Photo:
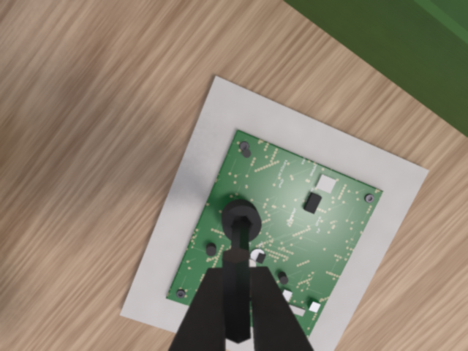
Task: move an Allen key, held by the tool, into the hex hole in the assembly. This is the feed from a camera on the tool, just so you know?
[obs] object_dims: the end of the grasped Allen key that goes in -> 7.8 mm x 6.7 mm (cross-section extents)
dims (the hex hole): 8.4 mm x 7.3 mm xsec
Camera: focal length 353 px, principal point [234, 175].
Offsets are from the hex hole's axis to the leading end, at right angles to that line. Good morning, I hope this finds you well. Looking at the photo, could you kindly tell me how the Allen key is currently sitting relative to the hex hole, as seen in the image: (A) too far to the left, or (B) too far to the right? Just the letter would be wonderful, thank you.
A
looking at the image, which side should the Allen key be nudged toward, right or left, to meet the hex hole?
right
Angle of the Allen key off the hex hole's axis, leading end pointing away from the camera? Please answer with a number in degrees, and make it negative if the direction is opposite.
-3
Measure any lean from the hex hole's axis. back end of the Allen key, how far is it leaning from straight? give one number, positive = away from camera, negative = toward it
+3°
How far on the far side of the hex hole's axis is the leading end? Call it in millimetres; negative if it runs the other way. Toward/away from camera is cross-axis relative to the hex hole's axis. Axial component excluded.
0.3
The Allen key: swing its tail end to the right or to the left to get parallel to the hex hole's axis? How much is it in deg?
7 degrees right
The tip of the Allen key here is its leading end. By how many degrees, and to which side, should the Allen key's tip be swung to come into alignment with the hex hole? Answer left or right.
7 degrees, left
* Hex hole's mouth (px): [242, 224]
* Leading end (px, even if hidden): [240, 228]
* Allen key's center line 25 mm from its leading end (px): [239, 259]
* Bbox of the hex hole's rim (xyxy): [232, 216, 251, 233]
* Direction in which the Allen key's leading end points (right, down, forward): [0.03, -0.29, 0.96]
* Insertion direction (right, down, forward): [-0.08, -0.21, 0.97]
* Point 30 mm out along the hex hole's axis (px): [250, 255]
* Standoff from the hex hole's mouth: 2.6 mm
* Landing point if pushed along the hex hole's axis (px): [240, 226]
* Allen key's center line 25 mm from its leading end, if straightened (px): [247, 254]
